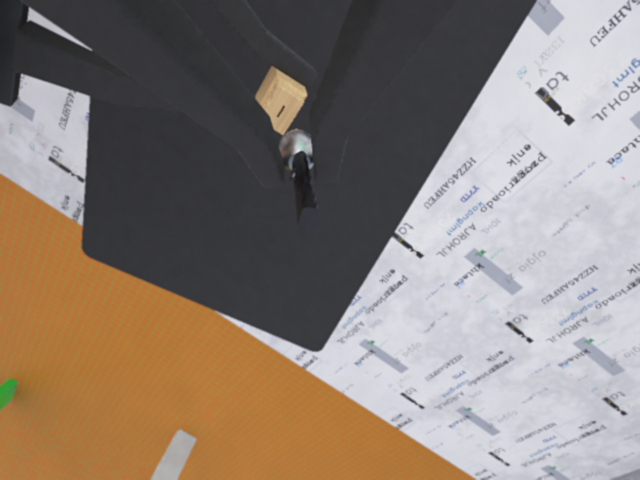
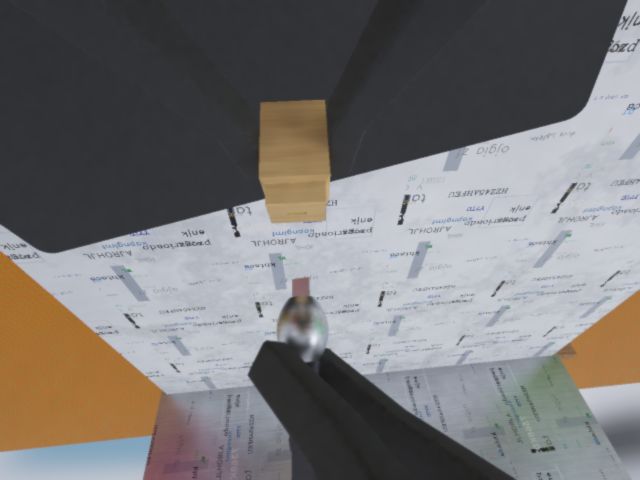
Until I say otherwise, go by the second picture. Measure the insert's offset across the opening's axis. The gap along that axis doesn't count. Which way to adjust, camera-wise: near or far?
Near.
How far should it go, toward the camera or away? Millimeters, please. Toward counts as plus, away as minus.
+5.6 mm
